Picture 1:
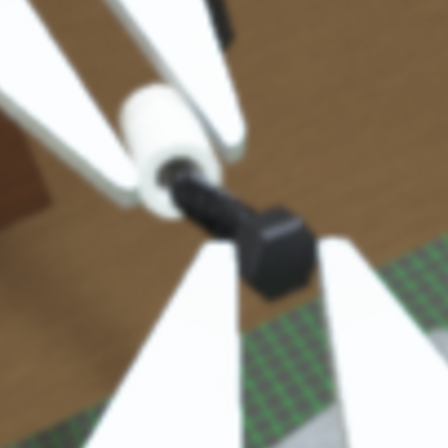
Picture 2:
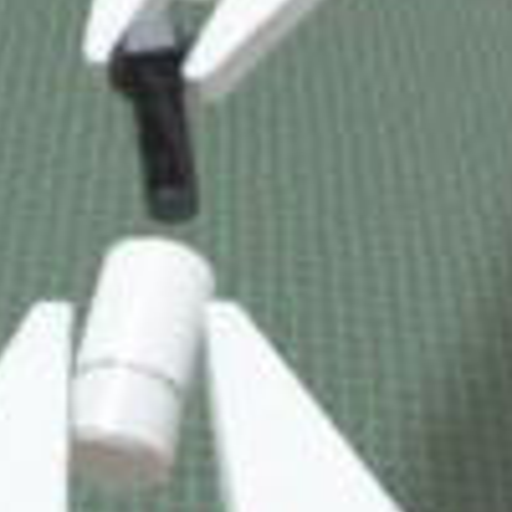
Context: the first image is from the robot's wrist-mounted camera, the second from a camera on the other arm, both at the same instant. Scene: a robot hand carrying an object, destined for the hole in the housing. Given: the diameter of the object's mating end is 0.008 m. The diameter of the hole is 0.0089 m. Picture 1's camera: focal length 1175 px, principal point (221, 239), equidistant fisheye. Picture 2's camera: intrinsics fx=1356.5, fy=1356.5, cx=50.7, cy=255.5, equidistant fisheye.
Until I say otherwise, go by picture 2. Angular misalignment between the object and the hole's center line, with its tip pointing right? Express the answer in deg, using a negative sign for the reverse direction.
+18

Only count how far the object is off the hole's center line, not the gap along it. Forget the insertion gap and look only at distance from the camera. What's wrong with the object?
Too close to the camera.

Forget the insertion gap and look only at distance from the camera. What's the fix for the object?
Move it away from the camera.

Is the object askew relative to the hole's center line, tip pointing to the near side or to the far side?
Near side

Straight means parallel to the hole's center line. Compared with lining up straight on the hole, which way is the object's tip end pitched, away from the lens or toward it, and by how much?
Toward the lens, 4°
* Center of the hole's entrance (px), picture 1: (179, 180)
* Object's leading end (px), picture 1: (187, 191)
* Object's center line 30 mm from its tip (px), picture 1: (277, 256)
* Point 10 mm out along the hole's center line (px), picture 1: (189, 203)
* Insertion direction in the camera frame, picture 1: [-0.20, -0.46, 0.87]
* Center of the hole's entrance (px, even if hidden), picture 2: (160, 274)
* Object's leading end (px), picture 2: (173, 208)
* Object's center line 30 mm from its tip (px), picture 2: (151, 60)
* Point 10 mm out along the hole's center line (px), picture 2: (175, 218)
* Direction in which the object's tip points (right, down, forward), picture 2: [0.05, 0.79, -0.61]
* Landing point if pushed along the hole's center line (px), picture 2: (158, 264)
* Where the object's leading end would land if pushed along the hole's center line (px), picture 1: (178, 169)
